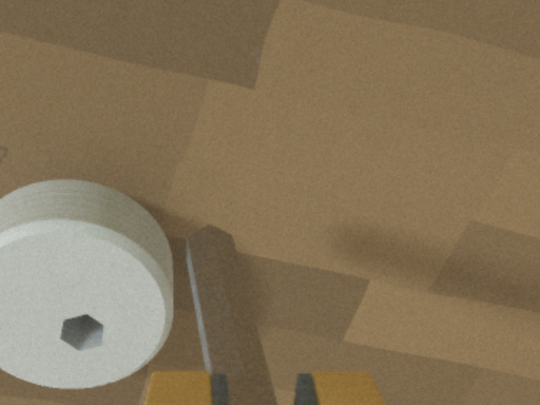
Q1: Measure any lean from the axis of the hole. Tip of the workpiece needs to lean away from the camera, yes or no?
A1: No
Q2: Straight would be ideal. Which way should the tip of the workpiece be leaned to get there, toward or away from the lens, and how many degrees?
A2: Toward the lens, 8°
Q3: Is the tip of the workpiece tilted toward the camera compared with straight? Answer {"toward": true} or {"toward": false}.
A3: {"toward": false}
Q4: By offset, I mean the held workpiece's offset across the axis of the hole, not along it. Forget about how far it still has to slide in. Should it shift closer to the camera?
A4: No
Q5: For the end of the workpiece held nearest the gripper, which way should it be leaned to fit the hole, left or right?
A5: left
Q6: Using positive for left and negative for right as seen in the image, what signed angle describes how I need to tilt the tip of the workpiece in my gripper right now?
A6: -3°
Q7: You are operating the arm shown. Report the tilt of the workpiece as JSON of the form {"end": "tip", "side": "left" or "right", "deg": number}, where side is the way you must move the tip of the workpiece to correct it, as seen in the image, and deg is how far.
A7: {"end": "tip", "side": "right", "deg": 3}
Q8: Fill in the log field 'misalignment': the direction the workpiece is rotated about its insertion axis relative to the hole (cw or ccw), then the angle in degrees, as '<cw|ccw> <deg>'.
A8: ccw 11
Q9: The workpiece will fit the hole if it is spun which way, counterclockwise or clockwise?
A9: clockwise
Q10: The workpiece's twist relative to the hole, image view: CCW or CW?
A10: CCW
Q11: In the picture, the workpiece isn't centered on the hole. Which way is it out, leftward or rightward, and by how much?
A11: Rightward, 22.7 mm
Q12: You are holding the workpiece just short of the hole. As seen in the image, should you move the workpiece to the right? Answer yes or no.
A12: No
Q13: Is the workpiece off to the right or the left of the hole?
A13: It's off to the right.
